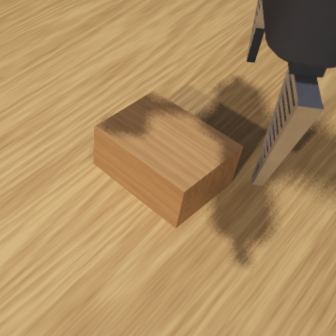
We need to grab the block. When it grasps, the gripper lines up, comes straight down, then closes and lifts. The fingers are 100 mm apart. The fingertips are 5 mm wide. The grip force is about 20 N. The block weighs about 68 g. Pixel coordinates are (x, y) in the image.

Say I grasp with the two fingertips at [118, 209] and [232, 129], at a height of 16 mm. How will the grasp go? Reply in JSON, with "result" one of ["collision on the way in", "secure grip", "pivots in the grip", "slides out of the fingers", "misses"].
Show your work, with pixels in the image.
Way in: clear.
The fingers overlap it by 16 mm from their tips.
Width at the pads: 51 mm
Once gripped, the pads press on it head-on.
Weight: about 68 g
Center of mass: [164, 155], 13 mm horizontally from the middle of where it's gripped
The pads can hold that.
Answer: {"result": "secure grip"}
